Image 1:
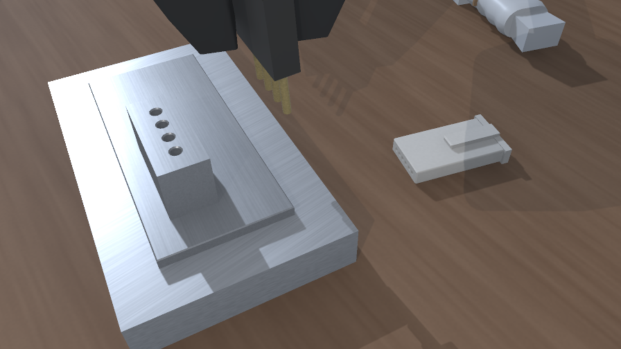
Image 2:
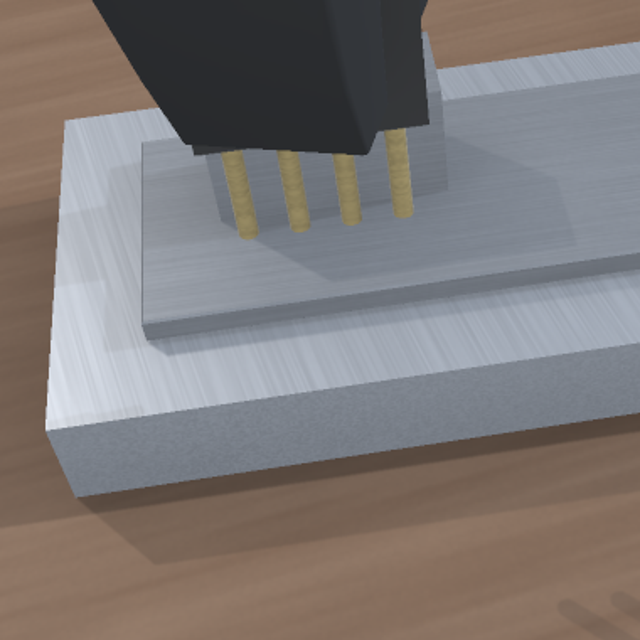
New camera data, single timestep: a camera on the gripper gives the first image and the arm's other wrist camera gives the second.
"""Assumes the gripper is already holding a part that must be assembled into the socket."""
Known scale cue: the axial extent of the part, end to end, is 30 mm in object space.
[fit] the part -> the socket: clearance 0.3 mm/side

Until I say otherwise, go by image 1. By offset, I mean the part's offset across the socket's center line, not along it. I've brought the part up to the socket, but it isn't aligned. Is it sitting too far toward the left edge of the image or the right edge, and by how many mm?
The right edge, 26 mm
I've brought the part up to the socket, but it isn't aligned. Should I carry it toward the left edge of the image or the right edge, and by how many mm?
The left edge, 26 mm
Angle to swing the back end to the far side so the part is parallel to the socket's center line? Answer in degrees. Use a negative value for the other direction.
1
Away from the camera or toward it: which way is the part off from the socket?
away
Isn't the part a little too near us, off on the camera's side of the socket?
No
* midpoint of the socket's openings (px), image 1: (165, 130)
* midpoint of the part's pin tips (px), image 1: (273, 93)
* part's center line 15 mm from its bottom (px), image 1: (265, 39)
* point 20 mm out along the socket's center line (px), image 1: (144, 54)
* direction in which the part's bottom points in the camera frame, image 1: [0.07, 0.69, 0.72]
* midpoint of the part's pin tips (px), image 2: (326, 222)
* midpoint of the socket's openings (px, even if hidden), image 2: (315, 76)
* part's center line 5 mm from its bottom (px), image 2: (319, 181)
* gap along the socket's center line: 1 mm
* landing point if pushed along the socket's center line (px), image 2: (328, 234)
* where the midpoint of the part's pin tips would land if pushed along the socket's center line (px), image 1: (273, 98)
